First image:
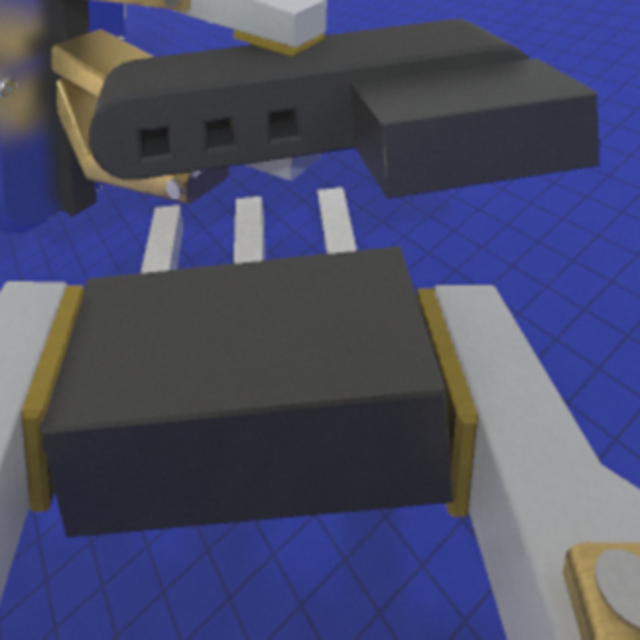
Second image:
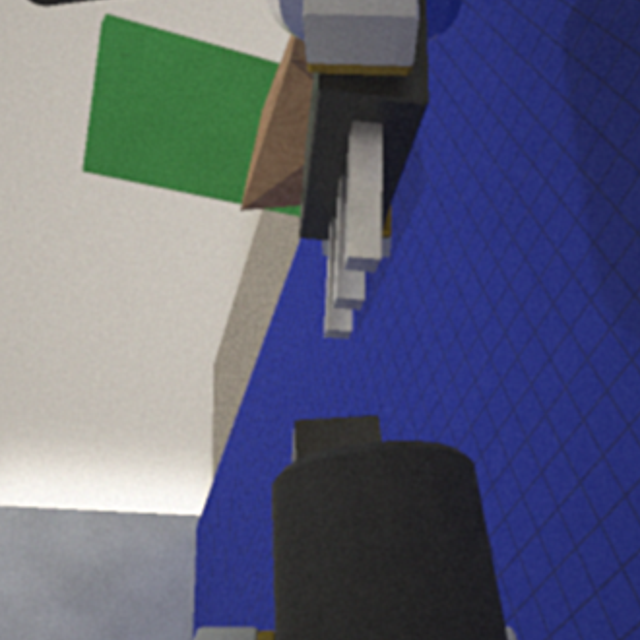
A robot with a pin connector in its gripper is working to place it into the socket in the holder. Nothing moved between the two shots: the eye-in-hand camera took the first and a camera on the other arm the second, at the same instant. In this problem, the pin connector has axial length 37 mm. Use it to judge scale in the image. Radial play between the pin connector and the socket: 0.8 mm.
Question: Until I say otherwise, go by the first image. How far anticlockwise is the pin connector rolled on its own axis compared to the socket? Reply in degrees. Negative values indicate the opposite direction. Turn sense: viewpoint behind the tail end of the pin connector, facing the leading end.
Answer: +2
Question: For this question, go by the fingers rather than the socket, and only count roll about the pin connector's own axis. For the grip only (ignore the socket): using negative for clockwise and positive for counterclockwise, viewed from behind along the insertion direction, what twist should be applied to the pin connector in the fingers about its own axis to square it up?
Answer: -7°
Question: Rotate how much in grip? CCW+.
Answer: -7°
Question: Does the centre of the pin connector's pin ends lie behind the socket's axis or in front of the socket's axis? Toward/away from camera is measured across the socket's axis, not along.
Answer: Behind
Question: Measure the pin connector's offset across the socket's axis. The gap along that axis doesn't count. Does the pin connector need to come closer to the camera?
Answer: Yes.
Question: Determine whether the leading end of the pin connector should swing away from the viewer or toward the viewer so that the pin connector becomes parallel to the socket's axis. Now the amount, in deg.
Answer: 6° away
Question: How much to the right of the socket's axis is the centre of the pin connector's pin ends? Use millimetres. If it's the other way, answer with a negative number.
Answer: +2.4
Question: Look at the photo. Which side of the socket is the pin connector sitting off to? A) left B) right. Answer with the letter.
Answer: B
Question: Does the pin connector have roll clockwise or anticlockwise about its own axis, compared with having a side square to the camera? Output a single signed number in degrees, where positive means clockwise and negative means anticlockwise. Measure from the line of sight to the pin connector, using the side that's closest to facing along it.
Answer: -7
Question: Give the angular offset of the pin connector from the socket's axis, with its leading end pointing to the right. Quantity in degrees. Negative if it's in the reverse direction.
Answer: +8
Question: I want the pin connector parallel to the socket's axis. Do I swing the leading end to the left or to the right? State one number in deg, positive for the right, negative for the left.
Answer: -8
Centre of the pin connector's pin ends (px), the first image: (250, 208)
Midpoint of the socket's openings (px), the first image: (220, 134)
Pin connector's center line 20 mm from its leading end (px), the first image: (249, 318)
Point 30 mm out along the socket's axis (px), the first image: (236, 224)
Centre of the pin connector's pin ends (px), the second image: (348, 303)
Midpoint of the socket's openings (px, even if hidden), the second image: (368, 509)
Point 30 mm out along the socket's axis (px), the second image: (343, 265)
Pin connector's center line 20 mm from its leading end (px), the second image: (352, 172)
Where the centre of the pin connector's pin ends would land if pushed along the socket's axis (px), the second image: (369, 514)
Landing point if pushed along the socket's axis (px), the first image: (233, 135)
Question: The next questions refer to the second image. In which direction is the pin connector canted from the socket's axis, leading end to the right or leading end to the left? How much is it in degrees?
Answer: 7° left
